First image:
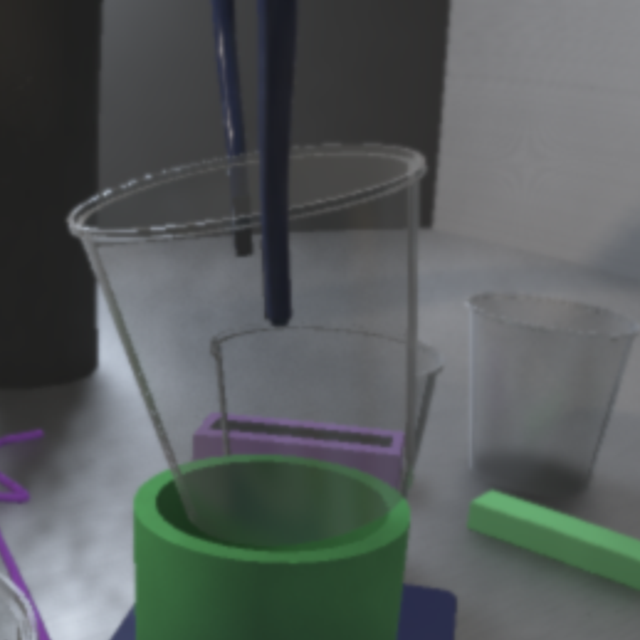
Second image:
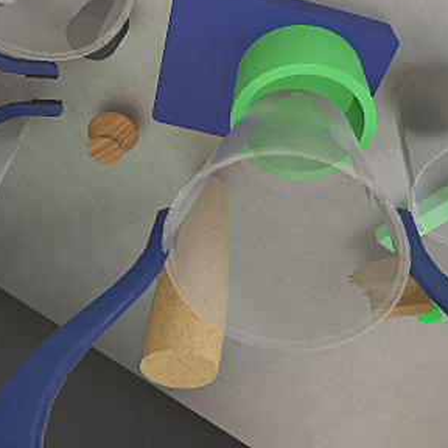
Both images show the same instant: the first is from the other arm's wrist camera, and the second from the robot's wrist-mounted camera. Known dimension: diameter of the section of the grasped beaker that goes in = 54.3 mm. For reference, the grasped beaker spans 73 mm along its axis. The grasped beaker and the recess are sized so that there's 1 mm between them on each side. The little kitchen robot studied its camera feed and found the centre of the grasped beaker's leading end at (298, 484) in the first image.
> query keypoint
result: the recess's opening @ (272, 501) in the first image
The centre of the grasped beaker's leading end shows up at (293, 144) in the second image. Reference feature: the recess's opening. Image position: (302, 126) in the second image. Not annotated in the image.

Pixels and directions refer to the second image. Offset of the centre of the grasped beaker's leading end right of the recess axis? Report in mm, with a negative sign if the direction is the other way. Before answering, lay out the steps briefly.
Leading end at (293, 144), recess at (302, 126)
Gap along the axis ≈ 6.4 mm
Pushed straight in, it lands at (292, 135)
Its miss has a component of 10.7 px left
Scale that way ≈ 2.17 px/mm
Offset = 10.7 / 2.17 = 4.9 mm
Answer: -4.9
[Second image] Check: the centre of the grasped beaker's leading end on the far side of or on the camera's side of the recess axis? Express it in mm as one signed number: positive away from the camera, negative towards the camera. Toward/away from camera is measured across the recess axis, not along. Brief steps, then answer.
The second image: leading end at (293, 144), recess at (302, 126)
The first image: leading end at (298, 484), recess at (272, 501)
Let g be the gap along the axis, d the offset away from the second image's camera, and s the offset to the right in the second image
s ≈ -4.9 mm
In the second image it looks 7.9 mm out along the axis: 0.62 g + 0.79 d + 0.02 s = 7.9
In the first image it looks 4.4 mm out along the axis: 0.92 g + 0.07 d + 0.38 s = 4.4
Solving: g = 6.4 mm, d = 5.1 mm
Answer: 5.1
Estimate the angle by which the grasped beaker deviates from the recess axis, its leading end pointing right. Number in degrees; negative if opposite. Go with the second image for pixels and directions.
4
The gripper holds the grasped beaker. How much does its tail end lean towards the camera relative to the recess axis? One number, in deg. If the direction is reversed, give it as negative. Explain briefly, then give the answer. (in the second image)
Leading end at (293, 144)
50 mm back along its center line: (286, 213)
If it were straight, that would be at (298, 236)
The difference has a component of 21.2 px towards the camera
At about 1.92 px/mm, that's 21.2 / 1.92 = 11.0 mm
Its tail end leans asin(11.0 / 50) = 13° that way, so its leading end points away from the camera
Answer: 13
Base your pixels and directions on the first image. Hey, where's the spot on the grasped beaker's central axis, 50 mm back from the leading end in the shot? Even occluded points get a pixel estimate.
(263, 282)
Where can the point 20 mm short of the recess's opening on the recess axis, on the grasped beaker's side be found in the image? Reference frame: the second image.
(305, 156)
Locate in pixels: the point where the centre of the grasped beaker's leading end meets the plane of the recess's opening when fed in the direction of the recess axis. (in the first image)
(297, 509)
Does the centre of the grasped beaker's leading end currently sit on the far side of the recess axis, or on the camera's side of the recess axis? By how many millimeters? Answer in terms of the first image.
camera's side, 3.8 mm
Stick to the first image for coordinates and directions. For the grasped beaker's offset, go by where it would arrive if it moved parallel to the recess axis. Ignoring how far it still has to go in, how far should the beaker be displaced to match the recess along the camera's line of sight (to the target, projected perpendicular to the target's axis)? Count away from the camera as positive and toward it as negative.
+3.8 mm
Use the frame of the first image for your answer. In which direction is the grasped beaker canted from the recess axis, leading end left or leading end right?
right
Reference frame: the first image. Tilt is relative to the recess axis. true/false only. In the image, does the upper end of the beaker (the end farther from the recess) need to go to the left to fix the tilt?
false
